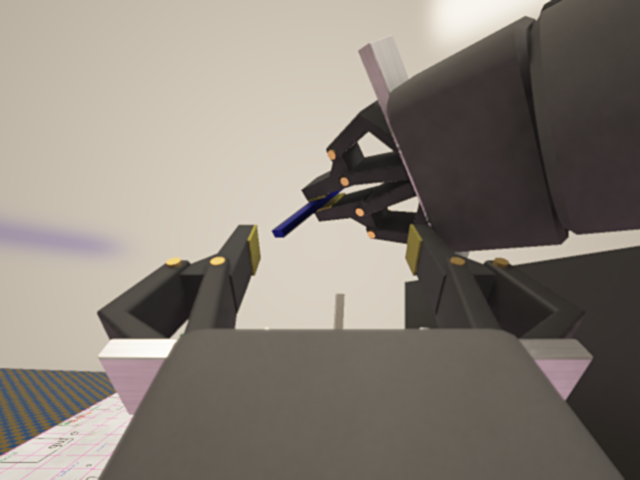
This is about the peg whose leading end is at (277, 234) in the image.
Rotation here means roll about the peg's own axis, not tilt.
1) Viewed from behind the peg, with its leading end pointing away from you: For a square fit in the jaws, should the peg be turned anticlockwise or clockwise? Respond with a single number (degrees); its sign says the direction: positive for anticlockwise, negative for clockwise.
-6
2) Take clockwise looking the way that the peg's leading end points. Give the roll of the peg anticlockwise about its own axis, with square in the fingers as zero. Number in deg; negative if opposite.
6
